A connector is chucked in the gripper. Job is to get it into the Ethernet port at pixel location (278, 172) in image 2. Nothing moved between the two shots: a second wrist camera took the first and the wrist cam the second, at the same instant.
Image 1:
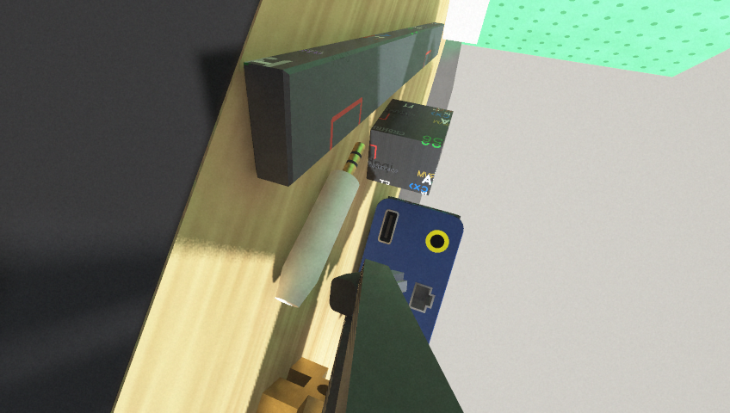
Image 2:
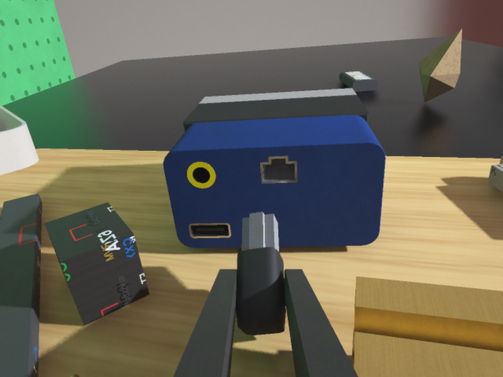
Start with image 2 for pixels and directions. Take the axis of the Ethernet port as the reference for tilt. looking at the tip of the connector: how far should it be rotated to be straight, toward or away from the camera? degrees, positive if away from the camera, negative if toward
+25°

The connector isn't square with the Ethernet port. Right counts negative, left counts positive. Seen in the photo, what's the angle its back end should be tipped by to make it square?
6°

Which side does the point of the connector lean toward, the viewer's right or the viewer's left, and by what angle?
The viewer's left, 6°

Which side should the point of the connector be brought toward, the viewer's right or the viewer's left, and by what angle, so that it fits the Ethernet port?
The viewer's right, 6°

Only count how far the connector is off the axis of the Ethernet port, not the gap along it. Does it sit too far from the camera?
Yes.

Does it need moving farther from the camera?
No.

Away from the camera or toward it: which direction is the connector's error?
Away from the camera.

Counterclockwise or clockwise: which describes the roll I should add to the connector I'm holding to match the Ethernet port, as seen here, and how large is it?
Clockwise, 11°.

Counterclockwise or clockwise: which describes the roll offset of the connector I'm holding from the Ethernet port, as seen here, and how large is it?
Counterclockwise, 11°.

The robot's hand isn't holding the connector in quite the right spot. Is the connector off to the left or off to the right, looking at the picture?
It's off to the left.

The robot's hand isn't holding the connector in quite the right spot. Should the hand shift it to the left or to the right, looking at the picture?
It should shift it to the right.
